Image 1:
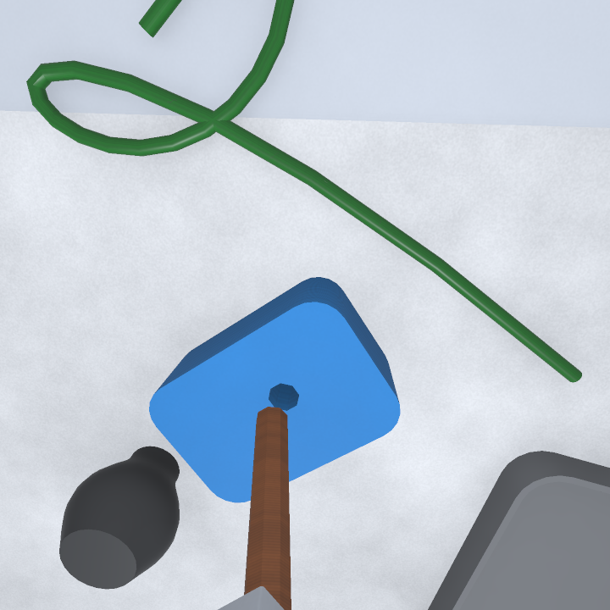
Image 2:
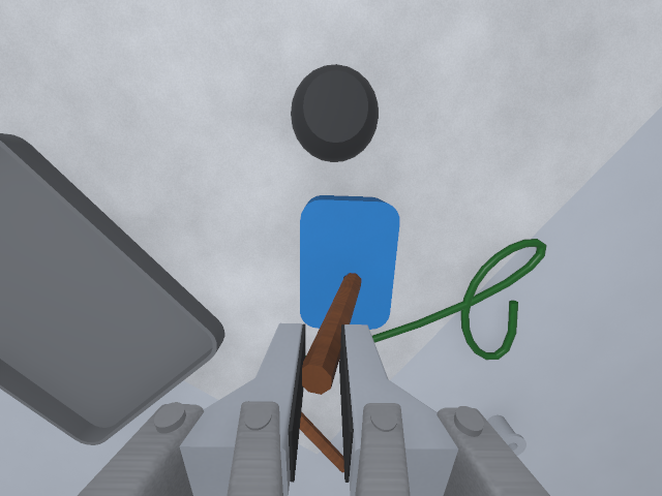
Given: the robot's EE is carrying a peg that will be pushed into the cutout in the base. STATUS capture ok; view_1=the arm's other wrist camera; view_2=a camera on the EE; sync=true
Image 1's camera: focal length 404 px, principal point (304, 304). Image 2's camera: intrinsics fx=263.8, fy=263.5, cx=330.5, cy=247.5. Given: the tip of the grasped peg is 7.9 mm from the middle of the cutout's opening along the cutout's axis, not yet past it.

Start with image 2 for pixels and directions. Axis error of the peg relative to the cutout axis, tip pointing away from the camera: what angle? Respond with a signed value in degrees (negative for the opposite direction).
4
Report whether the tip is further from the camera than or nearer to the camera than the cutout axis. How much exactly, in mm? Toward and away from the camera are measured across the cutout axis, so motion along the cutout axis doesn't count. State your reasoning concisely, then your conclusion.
Image 2: tip at (352, 281), cutout at (351, 280)
Image 1: tip at (271, 418), cutout at (283, 397)
Let g be the gap along the axis, d the offset away from image 2's camera, and s the offset to the right in image 2
s ≈ 0.5 mm
In image 2 it looks 0.4 mm out along the axis: 0.4 g + 0.92 d = 0.4
In image 1 it looks 6.2 mm out along the axis: 0.53 g - 0.74 d - 0.41 s = 6.2
Solving: g = 7.9 mm, d = -3.0 mm
=> 3.0 mm nearer
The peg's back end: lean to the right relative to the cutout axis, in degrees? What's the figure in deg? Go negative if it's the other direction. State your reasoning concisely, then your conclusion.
Tip at (352, 281)
50 mm back along its center line: (328, 343)
If it were straight, that would be at (368, 348)
The difference has a component of 37.8 px to the left
At about 3.37 px/mm, that's 37.8 / 3.37 = 11.2 mm
Its back end leans asin(11.2 / 50) = 13° that way, so its tip points to the right
=> -13
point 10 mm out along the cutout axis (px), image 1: (279, 416)
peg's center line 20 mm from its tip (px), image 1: (270, 481)
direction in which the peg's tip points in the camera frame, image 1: [-0.05, -0.50, 0.87]
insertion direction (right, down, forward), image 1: [0.07, -0.31, 0.95]
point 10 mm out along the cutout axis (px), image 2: (353, 289)
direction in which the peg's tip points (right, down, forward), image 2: [0.22, -0.25, 0.94]
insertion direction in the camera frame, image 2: [-0.01, -0.27, 0.96]
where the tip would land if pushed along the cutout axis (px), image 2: (351, 275)
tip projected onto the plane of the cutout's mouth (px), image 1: (275, 402)
